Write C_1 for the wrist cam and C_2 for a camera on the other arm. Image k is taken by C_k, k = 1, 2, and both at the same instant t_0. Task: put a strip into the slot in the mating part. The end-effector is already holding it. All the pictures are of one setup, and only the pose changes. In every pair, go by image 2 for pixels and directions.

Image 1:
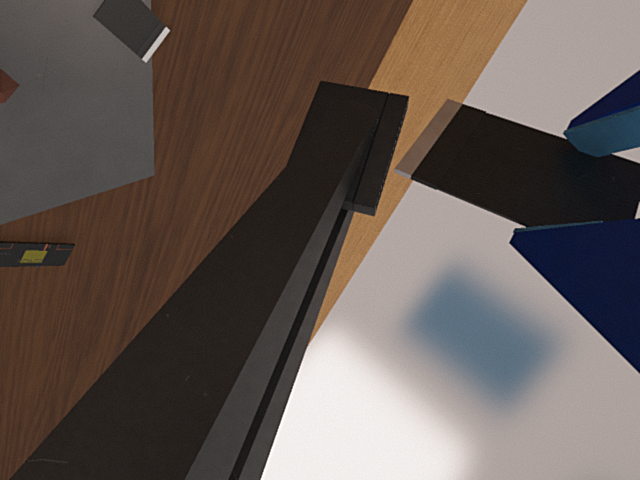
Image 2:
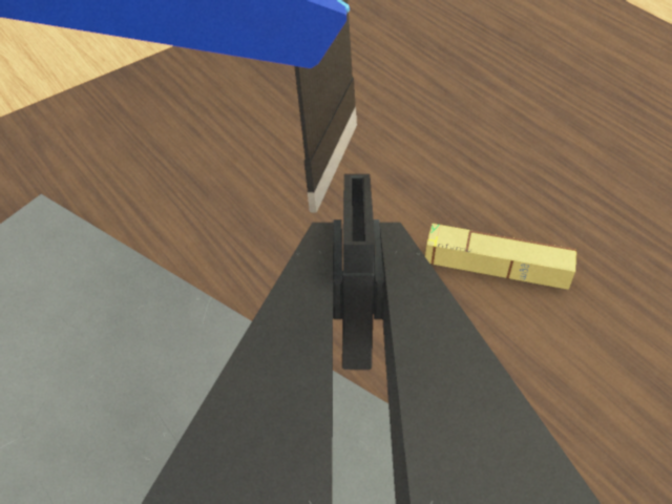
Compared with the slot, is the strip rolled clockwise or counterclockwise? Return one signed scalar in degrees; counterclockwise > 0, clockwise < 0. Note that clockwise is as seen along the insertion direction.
-14

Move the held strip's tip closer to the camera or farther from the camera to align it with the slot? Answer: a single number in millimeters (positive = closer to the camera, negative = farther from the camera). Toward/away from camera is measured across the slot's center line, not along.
5
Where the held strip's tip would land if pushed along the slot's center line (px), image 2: [335, 194]

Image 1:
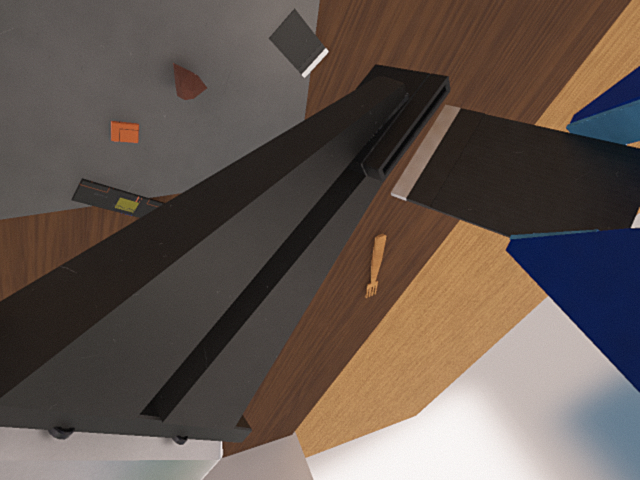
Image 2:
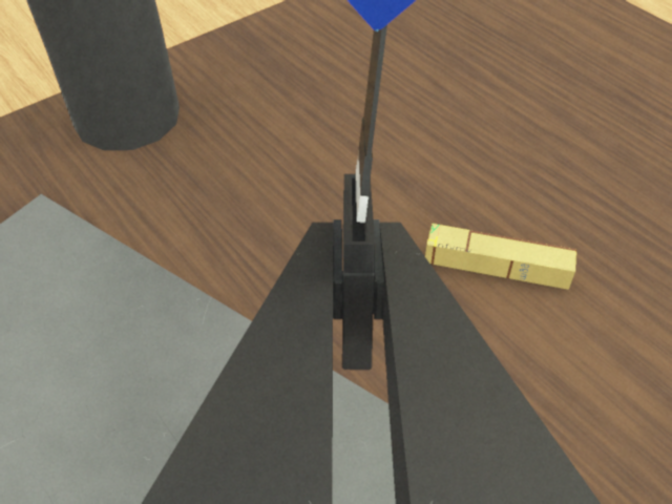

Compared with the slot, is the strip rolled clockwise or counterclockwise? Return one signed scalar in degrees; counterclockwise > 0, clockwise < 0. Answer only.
0

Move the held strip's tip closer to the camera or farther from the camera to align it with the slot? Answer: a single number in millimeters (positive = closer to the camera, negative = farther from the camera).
-5
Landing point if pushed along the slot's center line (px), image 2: [359, 216]

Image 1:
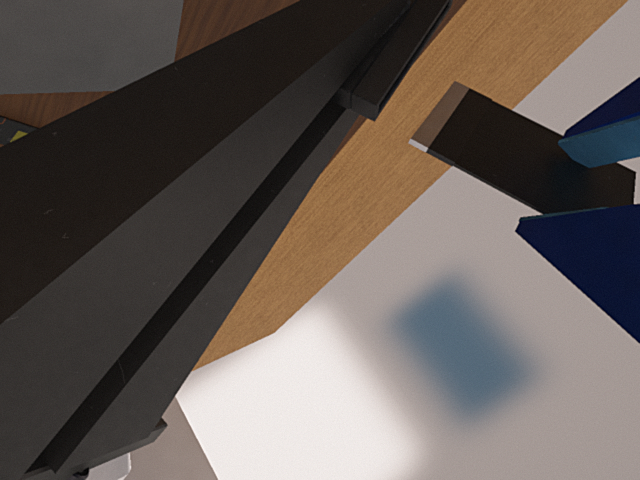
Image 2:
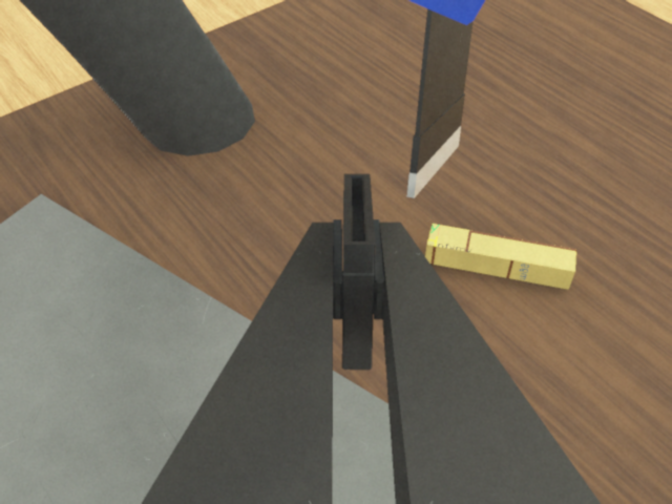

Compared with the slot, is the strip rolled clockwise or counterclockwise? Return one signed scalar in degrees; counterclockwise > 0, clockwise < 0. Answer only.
-21

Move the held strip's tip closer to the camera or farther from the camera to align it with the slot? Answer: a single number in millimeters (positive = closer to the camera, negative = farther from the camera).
1
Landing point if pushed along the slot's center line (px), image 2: [432, 205]

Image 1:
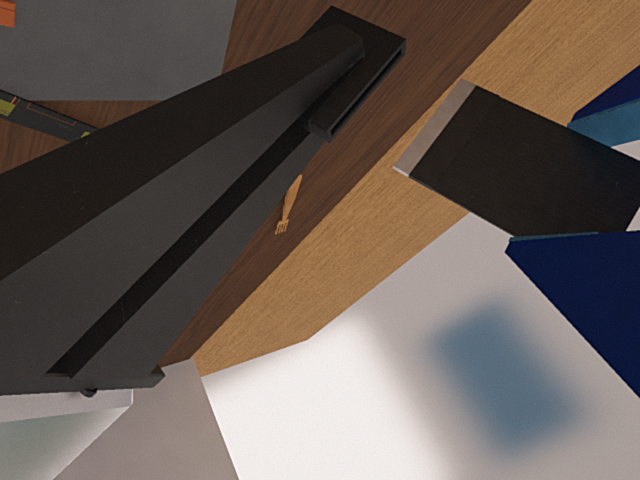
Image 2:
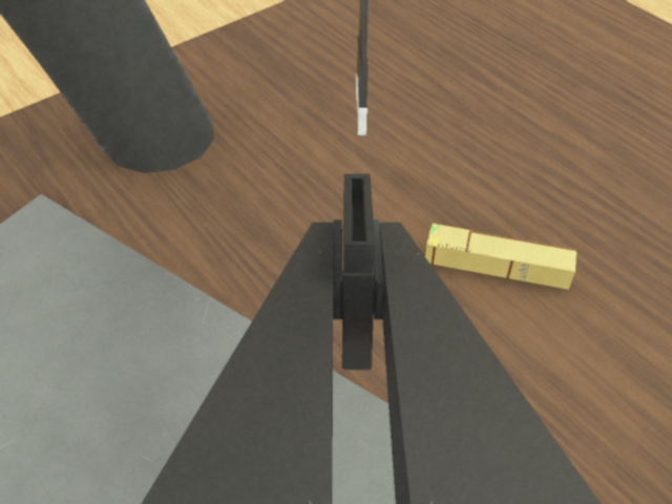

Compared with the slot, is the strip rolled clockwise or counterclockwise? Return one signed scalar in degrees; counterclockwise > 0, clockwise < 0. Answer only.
0

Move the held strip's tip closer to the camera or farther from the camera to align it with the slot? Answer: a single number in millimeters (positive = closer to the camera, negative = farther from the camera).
0
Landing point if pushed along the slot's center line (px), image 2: [359, 205]

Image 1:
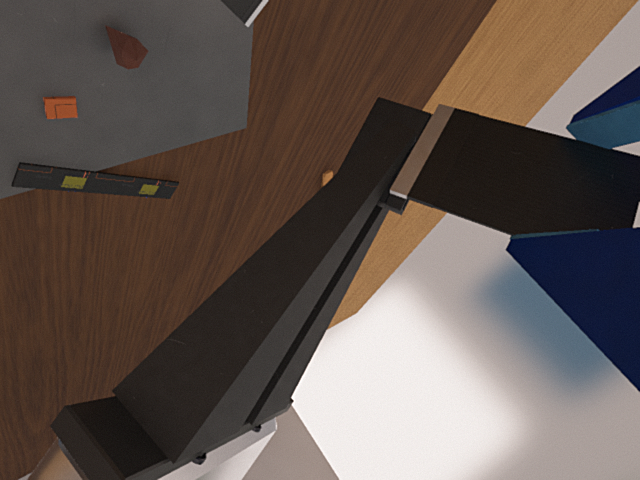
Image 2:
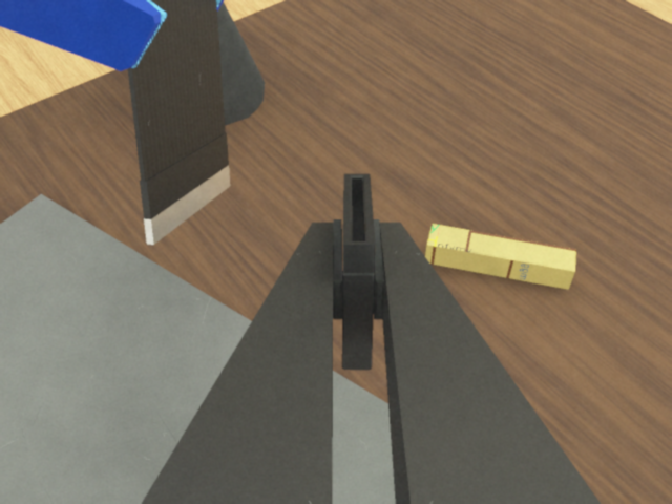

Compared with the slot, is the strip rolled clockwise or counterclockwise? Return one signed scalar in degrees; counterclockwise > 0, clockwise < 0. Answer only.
-15

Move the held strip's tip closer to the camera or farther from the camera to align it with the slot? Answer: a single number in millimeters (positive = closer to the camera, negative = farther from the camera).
-4
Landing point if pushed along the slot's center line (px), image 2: [193, 220]
